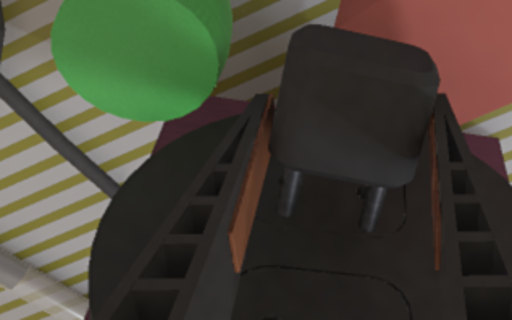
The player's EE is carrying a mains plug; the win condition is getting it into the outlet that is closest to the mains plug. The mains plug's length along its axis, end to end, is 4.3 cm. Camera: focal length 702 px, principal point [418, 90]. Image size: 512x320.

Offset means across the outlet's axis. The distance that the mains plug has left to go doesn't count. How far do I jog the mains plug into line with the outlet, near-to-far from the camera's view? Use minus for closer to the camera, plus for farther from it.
+14.7 mm
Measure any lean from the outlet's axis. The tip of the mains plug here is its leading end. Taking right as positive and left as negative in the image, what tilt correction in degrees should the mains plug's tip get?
2°
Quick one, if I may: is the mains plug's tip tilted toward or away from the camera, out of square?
Toward
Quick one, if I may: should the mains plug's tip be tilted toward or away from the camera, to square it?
Away
